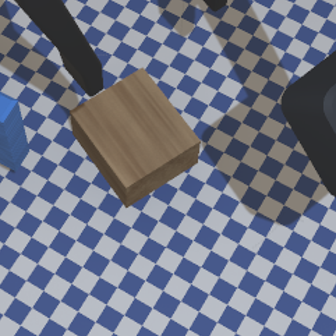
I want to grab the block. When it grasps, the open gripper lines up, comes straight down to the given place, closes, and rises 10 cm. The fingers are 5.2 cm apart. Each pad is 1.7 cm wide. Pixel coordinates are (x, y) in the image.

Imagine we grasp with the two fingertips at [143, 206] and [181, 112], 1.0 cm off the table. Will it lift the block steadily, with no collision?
No.
